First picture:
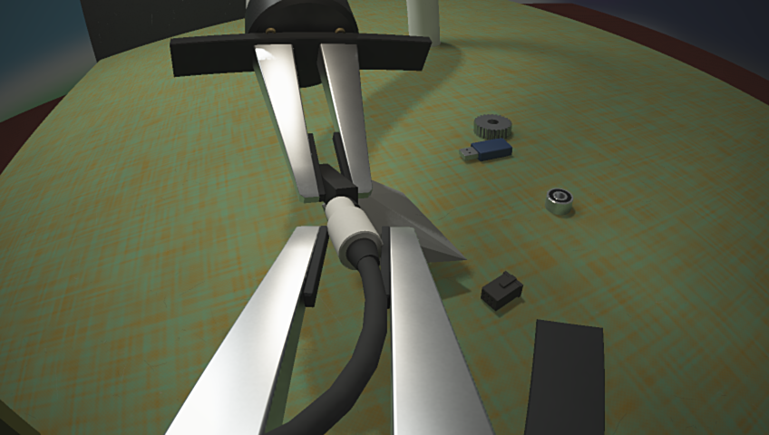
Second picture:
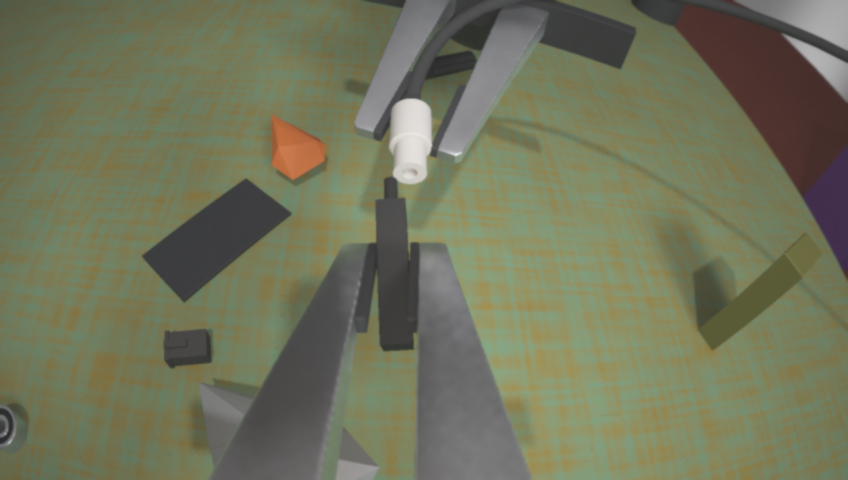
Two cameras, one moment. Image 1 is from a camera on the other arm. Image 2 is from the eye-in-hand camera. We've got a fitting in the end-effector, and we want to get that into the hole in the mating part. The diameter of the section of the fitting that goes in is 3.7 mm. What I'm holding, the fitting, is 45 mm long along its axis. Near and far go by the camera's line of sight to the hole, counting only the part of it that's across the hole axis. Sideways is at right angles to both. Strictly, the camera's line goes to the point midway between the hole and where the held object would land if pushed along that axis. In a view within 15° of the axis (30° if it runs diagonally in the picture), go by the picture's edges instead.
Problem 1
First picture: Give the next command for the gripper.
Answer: Swing the fitting's tail end 7° right and 6° toward the camera, pivoting on its leading end. Move the fitting 4.2 mm left and 3.4 mm toward the camera. Then push it straight in.
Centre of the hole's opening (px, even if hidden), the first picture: (339, 210)
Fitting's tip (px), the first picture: (355, 209)
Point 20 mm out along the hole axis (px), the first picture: (326, 184)
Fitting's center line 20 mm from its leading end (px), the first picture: (337, 192)
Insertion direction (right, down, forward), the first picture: [0.33, 0.46, -0.82]
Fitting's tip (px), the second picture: (390, 179)
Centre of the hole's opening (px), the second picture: (409, 173)
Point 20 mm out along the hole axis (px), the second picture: (408, 236)
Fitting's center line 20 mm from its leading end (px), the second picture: (393, 248)
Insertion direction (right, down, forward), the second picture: [-0.01, -0.85, 0.52]
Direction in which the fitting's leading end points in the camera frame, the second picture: [-0.06, -0.92, 0.38]
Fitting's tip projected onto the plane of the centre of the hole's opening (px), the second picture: (390, 176)
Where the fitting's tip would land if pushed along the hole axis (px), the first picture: (356, 211)

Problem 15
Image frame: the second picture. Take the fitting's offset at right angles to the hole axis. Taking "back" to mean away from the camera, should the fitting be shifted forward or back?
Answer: forward

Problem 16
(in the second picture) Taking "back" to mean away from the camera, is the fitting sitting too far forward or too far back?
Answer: too far back
